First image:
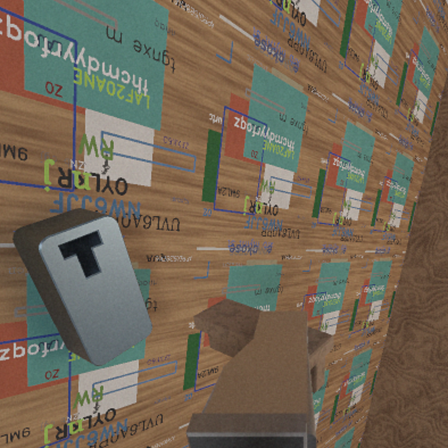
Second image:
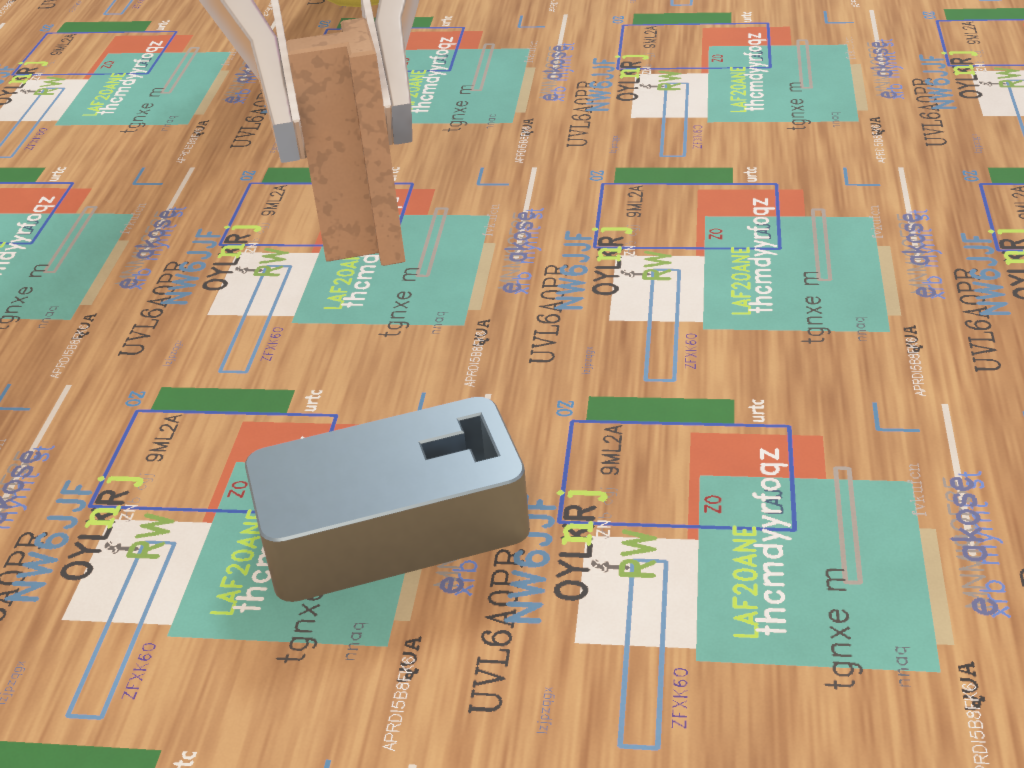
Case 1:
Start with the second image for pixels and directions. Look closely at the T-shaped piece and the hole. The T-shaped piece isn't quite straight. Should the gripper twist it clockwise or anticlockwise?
anticlockwise
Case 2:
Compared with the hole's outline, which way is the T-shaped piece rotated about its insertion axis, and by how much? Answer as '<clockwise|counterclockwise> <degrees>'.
clockwise 5
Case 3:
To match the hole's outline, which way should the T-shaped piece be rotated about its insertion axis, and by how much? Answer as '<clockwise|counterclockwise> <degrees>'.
counterclockwise 5
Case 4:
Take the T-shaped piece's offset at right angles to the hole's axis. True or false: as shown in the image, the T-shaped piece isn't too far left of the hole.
False
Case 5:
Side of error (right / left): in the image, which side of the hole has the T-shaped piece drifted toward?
Left
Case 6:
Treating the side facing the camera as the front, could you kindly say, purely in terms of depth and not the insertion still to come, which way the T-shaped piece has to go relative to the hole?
Toward the back
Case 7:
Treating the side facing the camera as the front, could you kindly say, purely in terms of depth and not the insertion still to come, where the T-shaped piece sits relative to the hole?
In front of it
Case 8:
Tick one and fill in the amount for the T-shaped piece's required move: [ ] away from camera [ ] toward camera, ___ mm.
Away from camera, 9 mm
